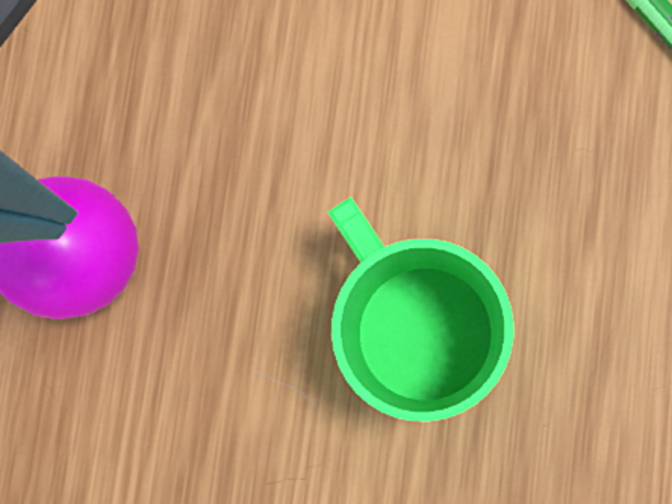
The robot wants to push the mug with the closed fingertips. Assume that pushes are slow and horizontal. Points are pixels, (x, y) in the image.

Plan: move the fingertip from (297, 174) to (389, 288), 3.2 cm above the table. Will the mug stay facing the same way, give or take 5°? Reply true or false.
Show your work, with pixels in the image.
In the image, it goes mostly down.
The center of mass is at (416, 320).
The push's line passes through the center of mass.
Pushing down, through the center of mass, slides it with almost no turn.
Answer: true
